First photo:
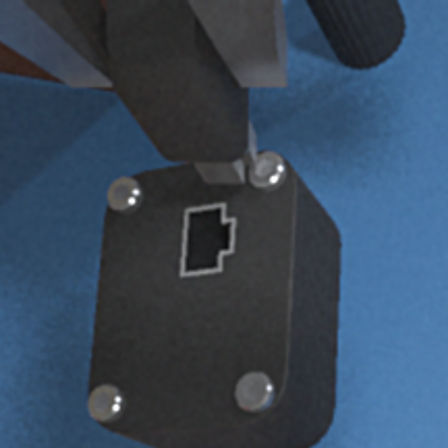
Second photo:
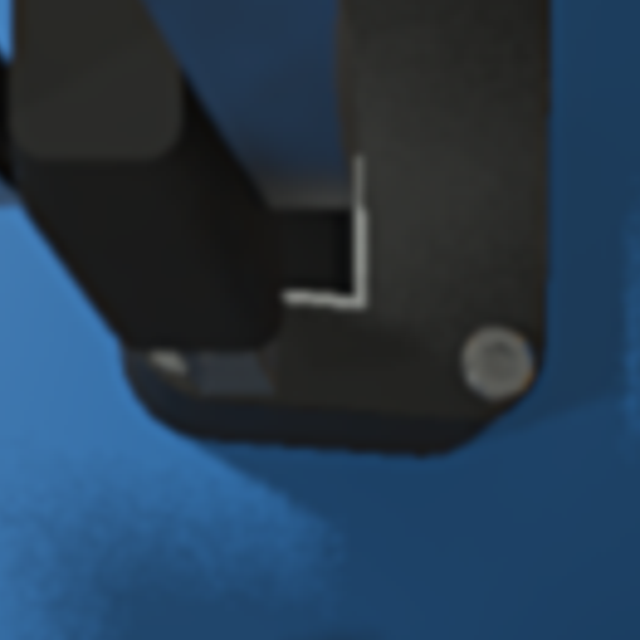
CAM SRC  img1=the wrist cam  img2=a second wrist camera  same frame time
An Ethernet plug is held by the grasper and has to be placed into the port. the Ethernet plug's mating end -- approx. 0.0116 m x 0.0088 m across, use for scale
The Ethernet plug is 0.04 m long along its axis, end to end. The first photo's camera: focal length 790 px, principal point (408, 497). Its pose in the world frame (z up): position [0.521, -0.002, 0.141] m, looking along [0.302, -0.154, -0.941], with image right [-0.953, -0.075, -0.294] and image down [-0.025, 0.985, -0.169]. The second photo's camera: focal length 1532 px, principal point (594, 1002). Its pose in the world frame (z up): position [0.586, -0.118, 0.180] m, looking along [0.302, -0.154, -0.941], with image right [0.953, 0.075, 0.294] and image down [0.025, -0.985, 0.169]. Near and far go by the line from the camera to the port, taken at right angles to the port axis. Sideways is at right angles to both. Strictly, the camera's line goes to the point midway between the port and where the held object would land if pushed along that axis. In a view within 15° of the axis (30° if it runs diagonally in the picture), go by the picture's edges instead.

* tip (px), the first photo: (225, 151)
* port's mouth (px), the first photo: (203, 239)
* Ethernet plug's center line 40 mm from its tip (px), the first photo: (151, 11)
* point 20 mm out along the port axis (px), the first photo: (136, 181)
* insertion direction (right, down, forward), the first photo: [0.29, 0.17, 0.94]
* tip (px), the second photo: (239, 331)
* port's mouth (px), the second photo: (318, 227)
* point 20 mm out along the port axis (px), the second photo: (347, 153)
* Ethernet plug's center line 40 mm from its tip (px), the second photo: (95, 60)
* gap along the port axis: 7.4 mm
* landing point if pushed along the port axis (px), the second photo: (233, 350)
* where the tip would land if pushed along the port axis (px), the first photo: (246, 175)

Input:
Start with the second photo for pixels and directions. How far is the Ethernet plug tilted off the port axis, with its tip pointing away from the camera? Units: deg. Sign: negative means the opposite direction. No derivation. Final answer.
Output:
-3

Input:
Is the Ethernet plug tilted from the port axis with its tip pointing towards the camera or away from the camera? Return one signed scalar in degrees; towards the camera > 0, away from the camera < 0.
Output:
3

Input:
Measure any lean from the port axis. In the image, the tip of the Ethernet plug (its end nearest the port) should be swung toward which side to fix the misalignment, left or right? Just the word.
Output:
left

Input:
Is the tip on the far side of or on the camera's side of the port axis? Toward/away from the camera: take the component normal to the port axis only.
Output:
camera's side

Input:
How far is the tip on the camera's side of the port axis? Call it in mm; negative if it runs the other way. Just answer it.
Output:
14.0

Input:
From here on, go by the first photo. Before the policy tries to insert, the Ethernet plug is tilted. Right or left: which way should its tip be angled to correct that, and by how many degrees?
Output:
Right, 5 degrees

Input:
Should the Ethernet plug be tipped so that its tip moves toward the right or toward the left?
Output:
Its tip should move toward the right.
